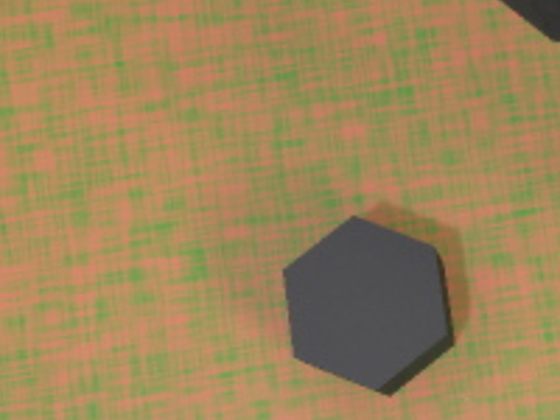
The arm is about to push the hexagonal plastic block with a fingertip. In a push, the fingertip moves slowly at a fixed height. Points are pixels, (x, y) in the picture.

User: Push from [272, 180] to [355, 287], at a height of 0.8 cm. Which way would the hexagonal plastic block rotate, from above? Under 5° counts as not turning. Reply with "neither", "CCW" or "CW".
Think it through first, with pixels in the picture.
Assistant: In the picture, it goes mostly down.
The center of mass is at [372, 308]. Projected to the push's height, it's at [375, 312].
The push's line passes through the center of mass.
Pushing down, through the center of mass, slides it with almost no turn.
Answer: neither
